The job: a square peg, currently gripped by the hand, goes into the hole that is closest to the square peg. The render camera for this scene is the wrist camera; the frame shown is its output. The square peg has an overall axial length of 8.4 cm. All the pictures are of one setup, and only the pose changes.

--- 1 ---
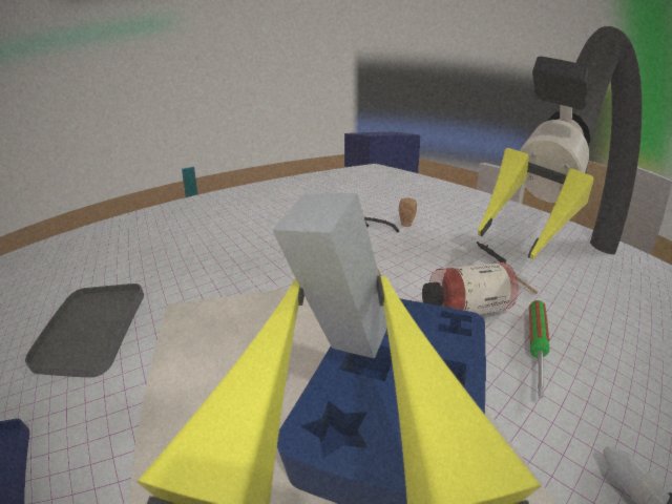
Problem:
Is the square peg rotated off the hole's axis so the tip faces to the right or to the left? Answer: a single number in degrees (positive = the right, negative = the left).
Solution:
13.8
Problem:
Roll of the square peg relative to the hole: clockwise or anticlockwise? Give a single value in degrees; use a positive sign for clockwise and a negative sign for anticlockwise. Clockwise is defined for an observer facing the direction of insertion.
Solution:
5.5
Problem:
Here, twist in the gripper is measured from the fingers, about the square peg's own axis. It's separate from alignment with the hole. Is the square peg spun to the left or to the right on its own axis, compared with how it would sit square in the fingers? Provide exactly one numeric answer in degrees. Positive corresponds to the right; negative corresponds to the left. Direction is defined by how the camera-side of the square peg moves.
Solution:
-24.2
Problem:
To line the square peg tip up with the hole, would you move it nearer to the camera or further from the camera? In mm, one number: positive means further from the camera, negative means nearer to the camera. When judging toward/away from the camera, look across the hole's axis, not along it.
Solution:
-2
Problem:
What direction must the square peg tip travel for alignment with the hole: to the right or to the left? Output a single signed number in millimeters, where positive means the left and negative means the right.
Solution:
-5
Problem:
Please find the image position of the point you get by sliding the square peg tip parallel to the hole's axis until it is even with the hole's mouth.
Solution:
(359, 356)
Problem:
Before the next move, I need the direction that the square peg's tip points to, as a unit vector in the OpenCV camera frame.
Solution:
[0.27, 0.75, 0.60]

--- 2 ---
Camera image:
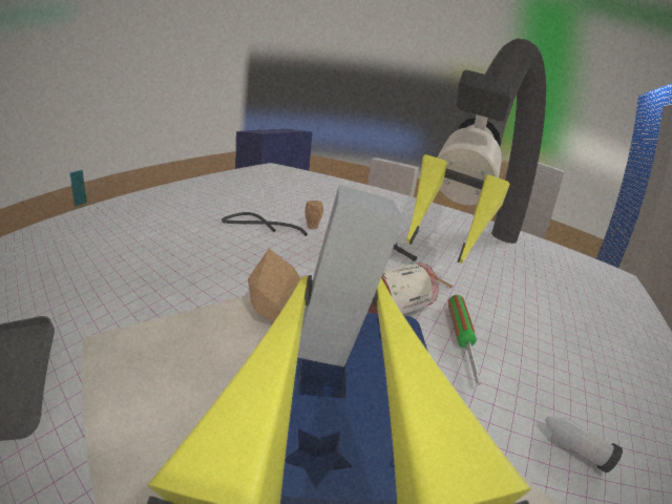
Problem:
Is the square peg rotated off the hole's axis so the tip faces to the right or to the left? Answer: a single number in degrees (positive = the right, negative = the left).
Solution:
-9.3
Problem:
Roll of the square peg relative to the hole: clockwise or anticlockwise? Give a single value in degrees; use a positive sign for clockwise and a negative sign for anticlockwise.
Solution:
0.0
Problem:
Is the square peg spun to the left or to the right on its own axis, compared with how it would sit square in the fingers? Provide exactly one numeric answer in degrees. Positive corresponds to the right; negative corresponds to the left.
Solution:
0.1
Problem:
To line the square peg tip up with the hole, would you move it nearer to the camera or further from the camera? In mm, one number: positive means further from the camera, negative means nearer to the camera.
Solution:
-2
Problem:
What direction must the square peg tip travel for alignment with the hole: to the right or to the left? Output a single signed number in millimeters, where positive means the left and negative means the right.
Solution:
-3
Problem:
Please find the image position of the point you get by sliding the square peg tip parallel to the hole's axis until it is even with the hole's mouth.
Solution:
(318, 375)
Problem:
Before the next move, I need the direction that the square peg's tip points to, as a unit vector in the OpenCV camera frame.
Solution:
[-0.26, 0.86, 0.43]

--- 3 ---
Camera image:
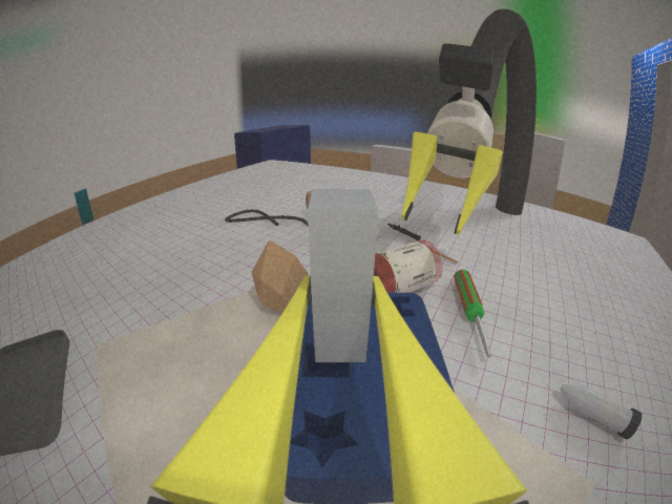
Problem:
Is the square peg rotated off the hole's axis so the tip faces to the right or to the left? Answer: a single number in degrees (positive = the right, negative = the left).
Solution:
-0.3
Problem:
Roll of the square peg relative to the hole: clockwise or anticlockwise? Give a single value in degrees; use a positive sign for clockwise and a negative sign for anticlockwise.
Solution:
-0.9
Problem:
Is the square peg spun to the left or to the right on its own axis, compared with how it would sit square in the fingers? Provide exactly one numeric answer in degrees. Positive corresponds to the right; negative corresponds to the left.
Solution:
1.4
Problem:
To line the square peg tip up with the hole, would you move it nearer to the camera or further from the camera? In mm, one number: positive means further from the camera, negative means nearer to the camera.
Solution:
5
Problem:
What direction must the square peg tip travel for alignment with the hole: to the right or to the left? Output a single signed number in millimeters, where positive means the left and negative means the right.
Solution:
8
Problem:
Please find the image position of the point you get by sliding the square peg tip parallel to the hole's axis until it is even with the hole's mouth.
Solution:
(340, 365)
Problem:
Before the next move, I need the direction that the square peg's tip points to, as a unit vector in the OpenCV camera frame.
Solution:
[0.00, 0.88, 0.48]

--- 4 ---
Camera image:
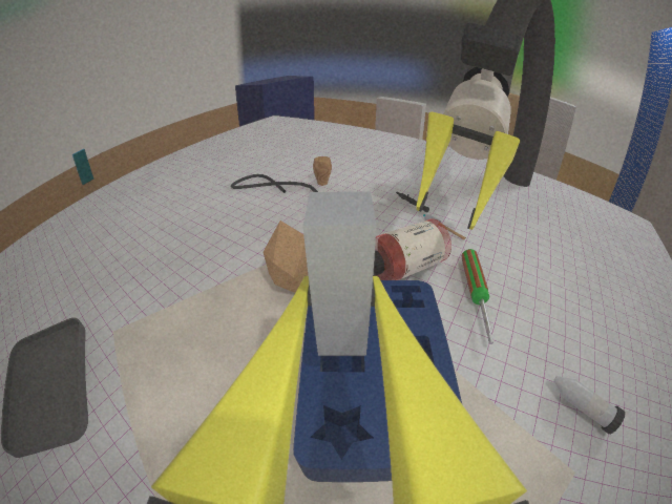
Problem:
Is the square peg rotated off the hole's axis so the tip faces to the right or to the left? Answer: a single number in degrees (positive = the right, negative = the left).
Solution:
1.6
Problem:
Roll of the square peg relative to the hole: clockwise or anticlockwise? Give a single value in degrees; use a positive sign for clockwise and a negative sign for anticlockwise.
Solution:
0.0
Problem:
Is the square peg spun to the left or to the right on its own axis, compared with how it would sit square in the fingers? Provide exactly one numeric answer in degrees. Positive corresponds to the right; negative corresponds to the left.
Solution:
-0.1
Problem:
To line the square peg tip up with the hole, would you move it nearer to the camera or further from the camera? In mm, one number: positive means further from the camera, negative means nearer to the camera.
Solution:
5
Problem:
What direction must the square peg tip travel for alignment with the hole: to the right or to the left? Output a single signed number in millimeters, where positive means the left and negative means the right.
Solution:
-1
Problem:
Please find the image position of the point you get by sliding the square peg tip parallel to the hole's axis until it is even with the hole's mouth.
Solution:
(341, 359)
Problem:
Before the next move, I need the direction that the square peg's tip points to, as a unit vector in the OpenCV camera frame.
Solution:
[0.03, 0.79, 0.62]

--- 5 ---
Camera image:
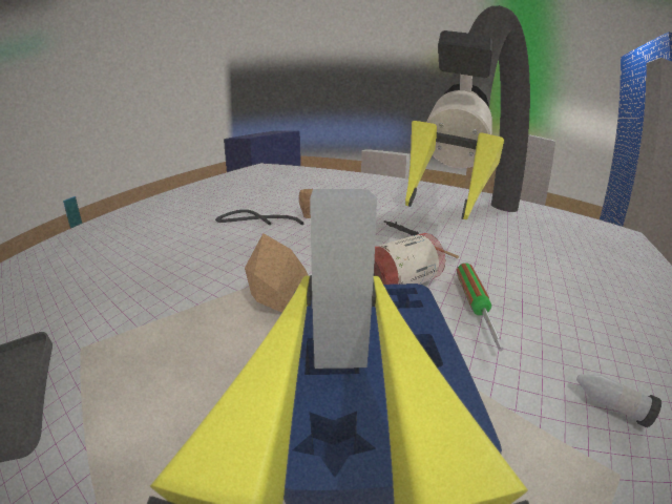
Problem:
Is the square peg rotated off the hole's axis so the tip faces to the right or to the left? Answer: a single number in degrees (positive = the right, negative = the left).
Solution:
-0.6
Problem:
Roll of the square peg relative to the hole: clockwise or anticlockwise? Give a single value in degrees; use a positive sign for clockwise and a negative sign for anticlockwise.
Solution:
-0.3
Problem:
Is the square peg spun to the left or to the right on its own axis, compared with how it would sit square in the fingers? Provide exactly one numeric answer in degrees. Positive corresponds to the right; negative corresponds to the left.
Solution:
2.9
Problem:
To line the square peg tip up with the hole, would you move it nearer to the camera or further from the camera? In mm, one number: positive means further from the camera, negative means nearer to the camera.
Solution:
0
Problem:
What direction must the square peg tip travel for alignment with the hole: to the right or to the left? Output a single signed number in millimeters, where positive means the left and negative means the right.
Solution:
4
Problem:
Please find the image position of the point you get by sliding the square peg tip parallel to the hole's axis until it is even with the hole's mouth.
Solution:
(339, 355)
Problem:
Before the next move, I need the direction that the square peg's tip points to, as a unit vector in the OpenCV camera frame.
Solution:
[-0.01, 0.95, 0.33]

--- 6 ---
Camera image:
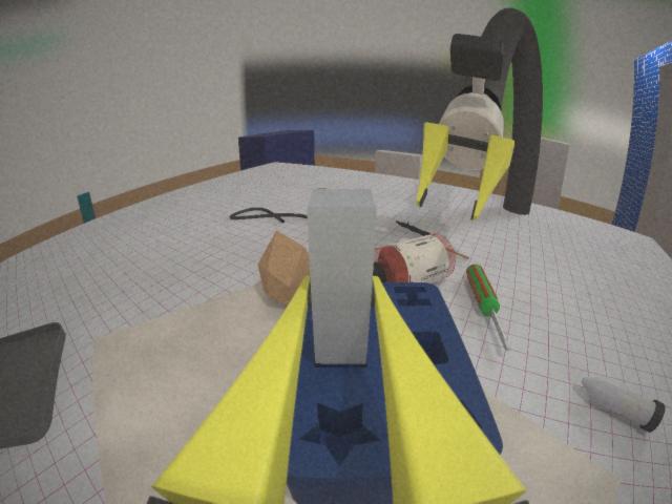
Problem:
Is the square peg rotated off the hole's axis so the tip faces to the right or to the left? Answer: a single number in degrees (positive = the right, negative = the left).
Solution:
0.0
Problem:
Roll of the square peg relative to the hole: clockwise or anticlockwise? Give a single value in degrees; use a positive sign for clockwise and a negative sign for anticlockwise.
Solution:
0.0
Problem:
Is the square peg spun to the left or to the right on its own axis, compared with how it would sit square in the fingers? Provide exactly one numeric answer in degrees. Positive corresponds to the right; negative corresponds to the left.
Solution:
0.0
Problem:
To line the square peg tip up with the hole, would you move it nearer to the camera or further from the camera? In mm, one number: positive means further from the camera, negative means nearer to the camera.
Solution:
0
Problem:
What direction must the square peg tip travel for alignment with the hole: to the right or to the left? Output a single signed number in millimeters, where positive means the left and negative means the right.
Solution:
0
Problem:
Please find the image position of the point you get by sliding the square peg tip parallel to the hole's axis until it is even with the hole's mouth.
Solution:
(340, 349)
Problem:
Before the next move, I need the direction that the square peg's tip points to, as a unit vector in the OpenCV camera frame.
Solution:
[0.00, 0.89, 0.45]

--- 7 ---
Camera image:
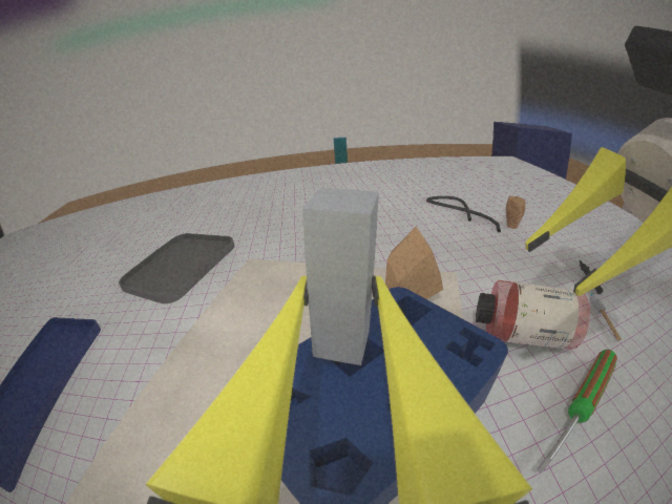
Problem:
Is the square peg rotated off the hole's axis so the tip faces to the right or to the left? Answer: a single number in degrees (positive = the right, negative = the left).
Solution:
-3.7
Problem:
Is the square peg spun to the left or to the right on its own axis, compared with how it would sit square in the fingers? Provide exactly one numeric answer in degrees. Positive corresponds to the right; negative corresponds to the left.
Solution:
-12.5
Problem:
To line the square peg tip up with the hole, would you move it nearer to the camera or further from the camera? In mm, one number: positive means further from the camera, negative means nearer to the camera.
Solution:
4
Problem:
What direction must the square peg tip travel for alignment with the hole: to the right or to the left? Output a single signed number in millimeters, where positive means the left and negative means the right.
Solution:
-5
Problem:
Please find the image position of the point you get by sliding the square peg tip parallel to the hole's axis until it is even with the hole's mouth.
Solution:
(343, 355)
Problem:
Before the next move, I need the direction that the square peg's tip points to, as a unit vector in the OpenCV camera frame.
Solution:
[0.01, 0.87, 0.50]

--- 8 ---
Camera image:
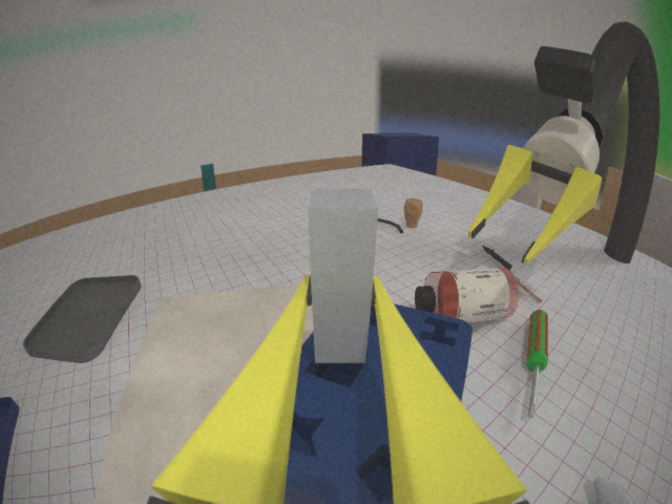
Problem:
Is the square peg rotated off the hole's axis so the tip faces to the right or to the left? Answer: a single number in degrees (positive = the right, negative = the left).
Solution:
-0.5
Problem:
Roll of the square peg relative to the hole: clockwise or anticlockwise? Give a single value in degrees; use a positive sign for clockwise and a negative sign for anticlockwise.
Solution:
-25.6
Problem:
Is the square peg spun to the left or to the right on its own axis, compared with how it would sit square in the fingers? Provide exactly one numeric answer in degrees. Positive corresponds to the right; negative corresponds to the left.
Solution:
1.2
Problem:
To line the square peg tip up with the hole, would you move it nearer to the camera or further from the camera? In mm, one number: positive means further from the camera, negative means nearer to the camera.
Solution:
-3
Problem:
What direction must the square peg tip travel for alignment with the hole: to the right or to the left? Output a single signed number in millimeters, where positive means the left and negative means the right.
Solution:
1
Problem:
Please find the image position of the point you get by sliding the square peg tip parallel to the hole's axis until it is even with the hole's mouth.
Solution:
(339, 359)
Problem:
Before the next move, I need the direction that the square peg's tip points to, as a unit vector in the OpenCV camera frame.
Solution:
[-0.01, 0.88, 0.47]
